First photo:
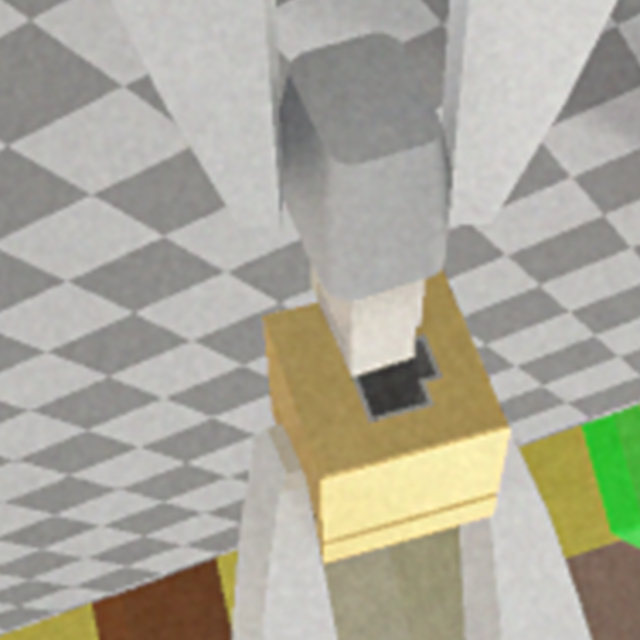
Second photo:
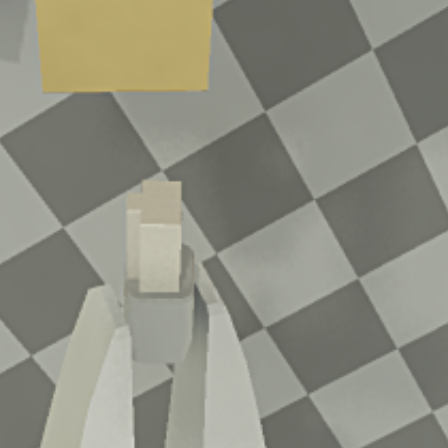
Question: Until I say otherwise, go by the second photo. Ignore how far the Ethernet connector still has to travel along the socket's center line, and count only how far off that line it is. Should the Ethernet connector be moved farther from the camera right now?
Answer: Yes
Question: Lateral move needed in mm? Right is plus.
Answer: -6 mm
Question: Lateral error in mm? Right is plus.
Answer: 6 mm
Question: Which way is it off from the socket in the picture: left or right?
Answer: Right
